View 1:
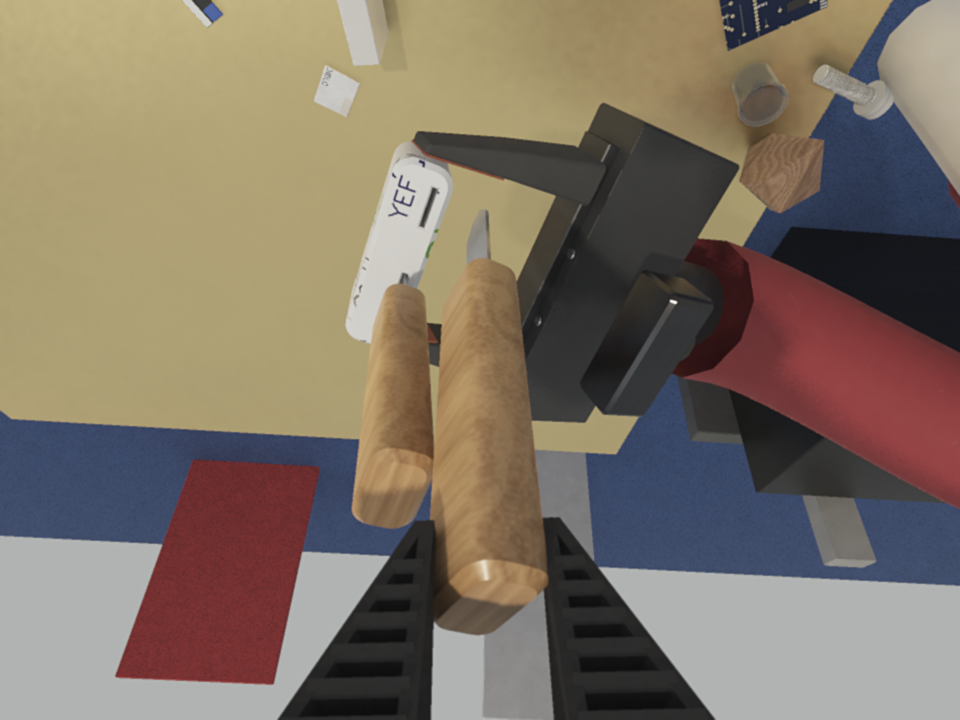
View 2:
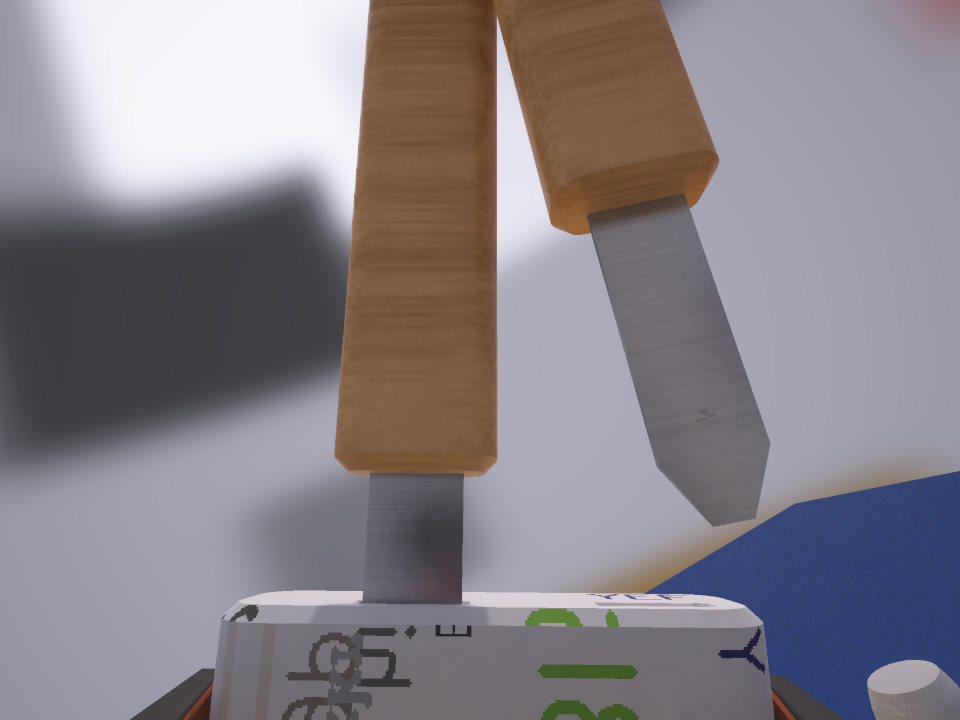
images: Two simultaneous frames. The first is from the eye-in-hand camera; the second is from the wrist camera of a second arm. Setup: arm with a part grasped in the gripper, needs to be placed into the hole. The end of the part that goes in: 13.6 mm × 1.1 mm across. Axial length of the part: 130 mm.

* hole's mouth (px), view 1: (428,208)
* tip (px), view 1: (477,215)
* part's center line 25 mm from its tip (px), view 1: (477,255)
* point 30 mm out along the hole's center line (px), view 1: (431,238)
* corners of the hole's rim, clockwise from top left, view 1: (432,187), (438,189), (424,229), (418,227)
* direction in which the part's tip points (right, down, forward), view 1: [-0.01, -0.67, 0.74]
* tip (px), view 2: (734,522)
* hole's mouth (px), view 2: (654,604)
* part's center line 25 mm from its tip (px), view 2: (672,327)
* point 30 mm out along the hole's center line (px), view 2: (639,390)
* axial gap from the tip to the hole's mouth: 1.1 cm
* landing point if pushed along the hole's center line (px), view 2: (745,622)
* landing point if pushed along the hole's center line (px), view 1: (473,206)

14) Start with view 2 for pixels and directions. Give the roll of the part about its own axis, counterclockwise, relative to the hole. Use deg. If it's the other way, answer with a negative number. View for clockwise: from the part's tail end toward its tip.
-4

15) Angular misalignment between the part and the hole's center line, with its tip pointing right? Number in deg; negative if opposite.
11

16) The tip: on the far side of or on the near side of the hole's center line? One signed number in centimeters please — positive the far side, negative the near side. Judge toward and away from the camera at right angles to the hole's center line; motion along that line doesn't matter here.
-1.2

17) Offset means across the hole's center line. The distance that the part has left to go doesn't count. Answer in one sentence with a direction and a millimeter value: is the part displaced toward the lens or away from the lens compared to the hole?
It is displaced 12 mm toward the lens.

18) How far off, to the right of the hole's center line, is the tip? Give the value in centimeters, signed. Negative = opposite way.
1.0

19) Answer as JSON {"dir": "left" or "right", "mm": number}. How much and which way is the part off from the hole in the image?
{"dir": "right", "mm": 10}

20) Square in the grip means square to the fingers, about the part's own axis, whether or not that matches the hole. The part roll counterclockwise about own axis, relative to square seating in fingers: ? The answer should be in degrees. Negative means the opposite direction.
-28
